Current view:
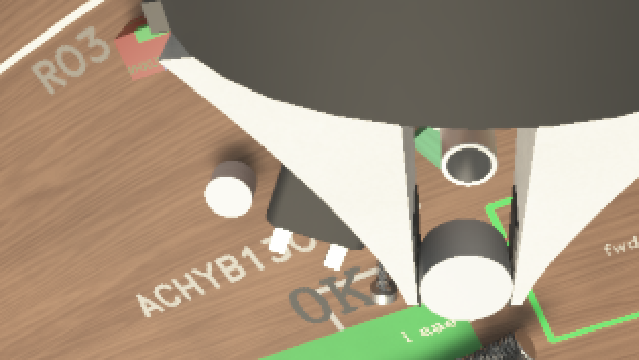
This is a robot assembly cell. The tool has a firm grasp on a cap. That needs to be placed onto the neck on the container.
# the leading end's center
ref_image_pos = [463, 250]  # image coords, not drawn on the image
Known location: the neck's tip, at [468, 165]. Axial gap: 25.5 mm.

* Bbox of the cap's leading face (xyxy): [419, 217, 507, 281]
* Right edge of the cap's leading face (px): [507, 248]
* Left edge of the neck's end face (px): [440, 166]
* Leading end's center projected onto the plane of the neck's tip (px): [460, 169]
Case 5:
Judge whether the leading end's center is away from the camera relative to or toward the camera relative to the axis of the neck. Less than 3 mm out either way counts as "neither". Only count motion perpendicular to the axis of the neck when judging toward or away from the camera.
neither
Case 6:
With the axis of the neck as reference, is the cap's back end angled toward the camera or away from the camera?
Toward
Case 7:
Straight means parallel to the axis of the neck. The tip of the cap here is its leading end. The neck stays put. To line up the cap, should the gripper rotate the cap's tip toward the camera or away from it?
Rotate the tip 4° toward the camera.
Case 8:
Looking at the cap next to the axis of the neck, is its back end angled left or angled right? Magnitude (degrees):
Right, 2°
